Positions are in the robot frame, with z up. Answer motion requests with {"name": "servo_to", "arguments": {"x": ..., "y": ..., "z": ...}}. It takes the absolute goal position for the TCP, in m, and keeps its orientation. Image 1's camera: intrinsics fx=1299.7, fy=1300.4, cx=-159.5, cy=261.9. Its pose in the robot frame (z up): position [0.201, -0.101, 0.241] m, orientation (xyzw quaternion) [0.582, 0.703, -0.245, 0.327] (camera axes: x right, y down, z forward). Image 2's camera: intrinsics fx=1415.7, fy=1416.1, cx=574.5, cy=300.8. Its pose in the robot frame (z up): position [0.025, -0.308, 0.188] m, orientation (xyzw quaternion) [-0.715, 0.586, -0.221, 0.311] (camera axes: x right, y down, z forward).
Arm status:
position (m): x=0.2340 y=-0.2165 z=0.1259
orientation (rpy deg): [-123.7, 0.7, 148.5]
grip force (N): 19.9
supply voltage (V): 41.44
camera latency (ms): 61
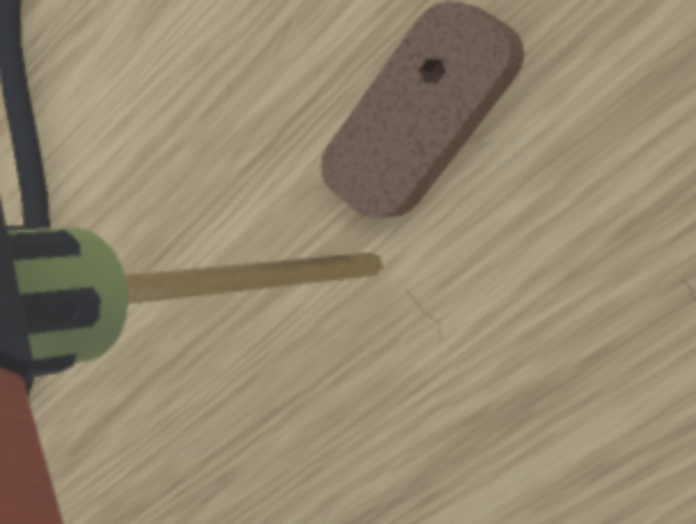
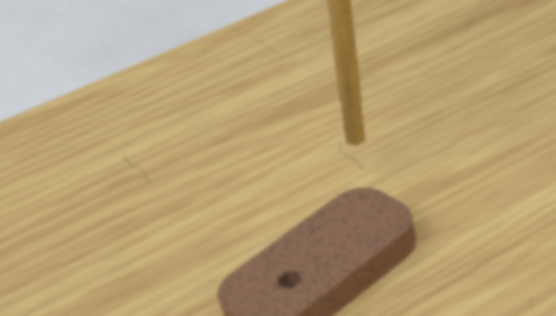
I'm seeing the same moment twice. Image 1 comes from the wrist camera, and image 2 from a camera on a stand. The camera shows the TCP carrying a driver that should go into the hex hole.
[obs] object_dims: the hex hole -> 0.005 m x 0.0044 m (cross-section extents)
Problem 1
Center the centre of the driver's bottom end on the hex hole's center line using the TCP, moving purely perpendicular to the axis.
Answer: {"name": "servo_to", "arguments": {"x": 0.1986, "y": -0.2147, "z": 0.1259}}
